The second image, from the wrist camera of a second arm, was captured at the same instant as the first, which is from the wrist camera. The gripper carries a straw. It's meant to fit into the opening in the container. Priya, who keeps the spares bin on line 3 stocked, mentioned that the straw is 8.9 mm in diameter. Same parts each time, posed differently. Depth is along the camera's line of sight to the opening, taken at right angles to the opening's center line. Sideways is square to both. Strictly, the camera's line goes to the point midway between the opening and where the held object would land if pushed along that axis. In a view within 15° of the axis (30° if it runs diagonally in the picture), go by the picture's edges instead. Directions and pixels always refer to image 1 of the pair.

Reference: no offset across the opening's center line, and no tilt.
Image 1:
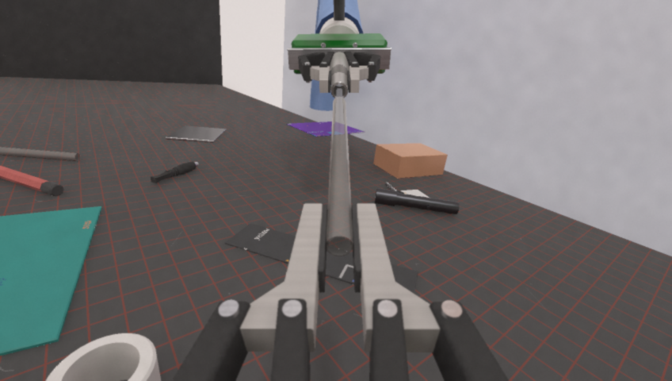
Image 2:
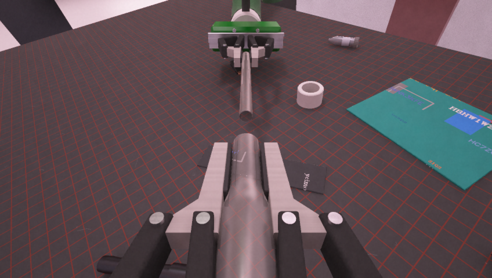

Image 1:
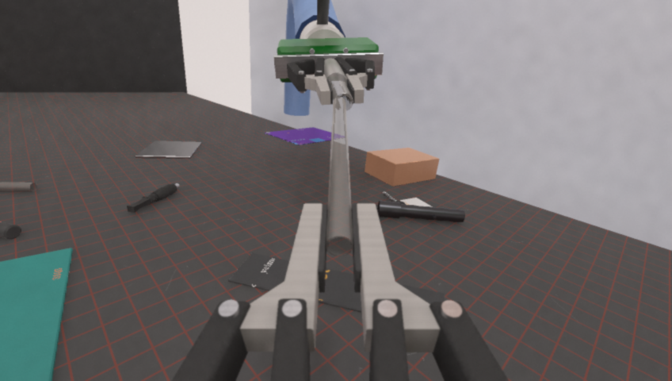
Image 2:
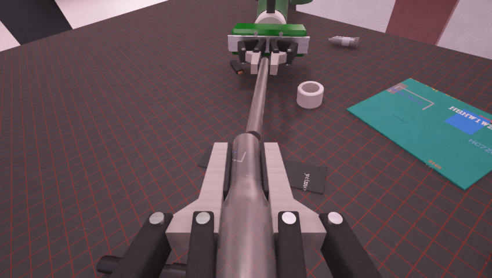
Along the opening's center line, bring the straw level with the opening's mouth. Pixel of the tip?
(338, 101)

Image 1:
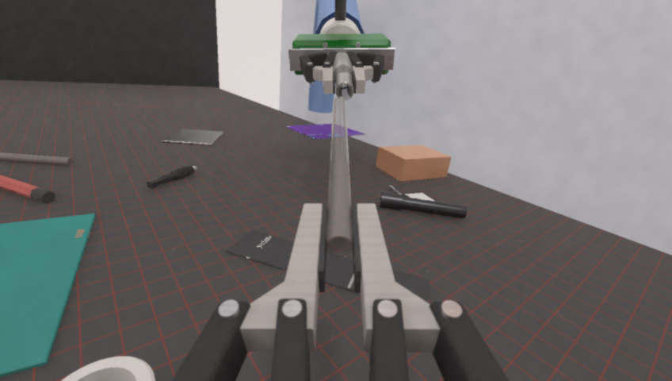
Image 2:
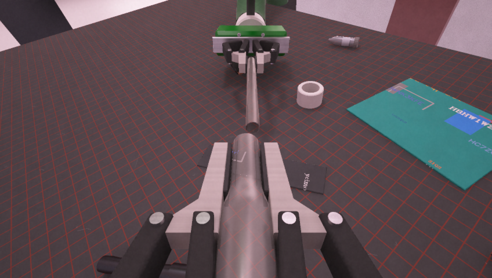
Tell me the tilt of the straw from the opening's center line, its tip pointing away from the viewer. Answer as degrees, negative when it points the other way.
0
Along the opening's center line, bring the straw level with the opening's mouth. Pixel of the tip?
(339, 94)

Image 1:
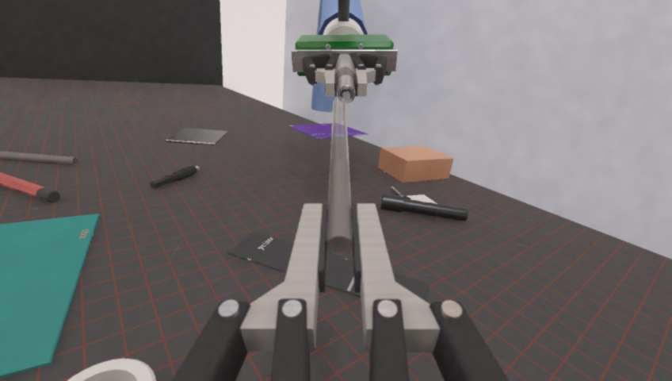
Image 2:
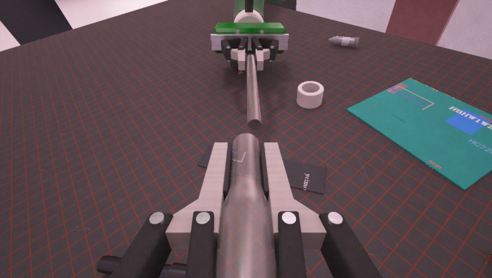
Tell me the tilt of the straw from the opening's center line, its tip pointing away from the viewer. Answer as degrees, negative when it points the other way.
0
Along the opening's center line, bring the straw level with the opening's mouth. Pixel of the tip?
(339, 95)

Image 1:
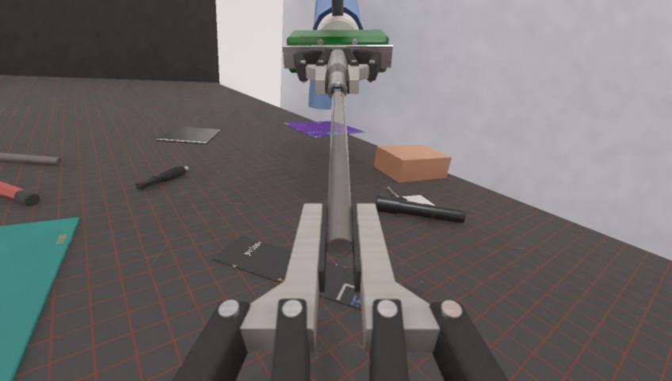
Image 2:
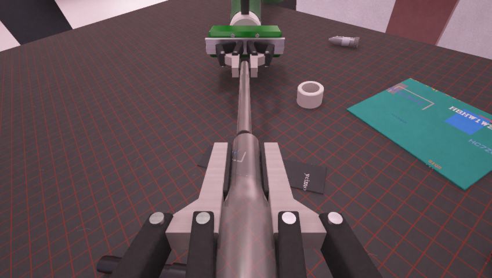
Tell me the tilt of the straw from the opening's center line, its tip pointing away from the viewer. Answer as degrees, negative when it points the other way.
-1
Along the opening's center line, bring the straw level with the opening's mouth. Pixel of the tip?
(338, 94)
